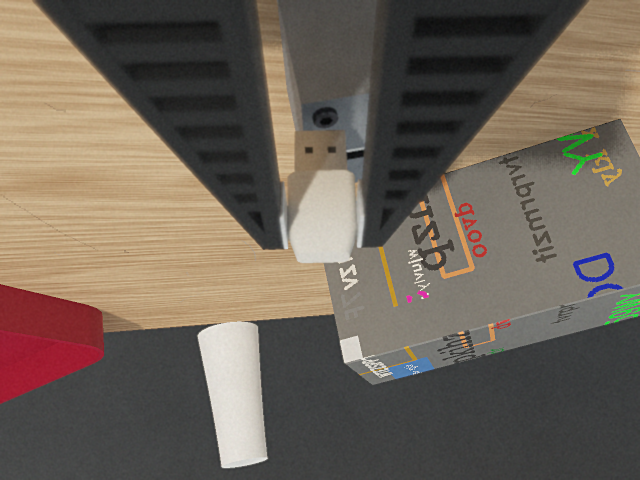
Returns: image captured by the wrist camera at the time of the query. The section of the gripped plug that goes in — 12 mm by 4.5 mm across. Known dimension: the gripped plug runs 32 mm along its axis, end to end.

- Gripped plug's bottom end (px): [320, 135]
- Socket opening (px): [359, 152]
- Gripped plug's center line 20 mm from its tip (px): [321, 208]
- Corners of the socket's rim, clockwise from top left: [337, 151], [382, 144], [381, 154], [337, 161]
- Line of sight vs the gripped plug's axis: 54 deg
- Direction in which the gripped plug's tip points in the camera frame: [-0.03, -0.89, 0.45]
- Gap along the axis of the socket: 5 mm
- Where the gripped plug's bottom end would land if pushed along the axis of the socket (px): [316, 118]
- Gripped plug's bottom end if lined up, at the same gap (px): [363, 168]
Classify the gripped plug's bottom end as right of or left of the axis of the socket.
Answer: Left
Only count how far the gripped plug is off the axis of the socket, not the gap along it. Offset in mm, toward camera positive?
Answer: 20 mm
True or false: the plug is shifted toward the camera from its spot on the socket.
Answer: True
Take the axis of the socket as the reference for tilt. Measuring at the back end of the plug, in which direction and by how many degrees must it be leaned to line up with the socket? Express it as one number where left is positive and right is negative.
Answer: -9°
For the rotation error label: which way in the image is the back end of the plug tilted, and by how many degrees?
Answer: Left, 9°
